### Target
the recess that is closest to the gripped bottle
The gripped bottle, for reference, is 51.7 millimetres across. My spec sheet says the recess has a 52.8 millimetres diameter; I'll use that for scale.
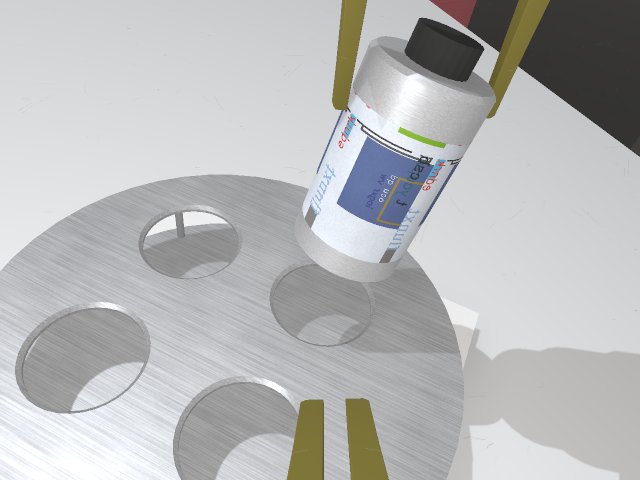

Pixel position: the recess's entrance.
[323, 299]
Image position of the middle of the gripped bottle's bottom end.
[344, 246]
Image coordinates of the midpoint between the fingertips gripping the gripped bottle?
[414, 112]
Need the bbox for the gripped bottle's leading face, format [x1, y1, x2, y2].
[297, 214, 390, 282]
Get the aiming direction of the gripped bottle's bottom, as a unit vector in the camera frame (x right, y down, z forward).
[-0.35, 0.75, 0.56]
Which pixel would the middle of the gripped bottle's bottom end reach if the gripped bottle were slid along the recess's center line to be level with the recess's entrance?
[331, 297]
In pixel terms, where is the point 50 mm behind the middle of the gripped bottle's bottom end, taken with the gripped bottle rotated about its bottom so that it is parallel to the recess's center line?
[365, 163]
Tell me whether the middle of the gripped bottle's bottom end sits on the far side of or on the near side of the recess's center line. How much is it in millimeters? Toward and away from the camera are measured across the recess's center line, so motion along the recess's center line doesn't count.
Far side, 2.5 mm
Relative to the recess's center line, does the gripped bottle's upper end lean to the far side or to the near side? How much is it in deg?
Far side, 12°
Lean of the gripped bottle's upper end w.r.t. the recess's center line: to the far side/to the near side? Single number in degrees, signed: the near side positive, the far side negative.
-12
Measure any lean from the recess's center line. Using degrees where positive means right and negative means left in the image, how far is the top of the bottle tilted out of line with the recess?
11°
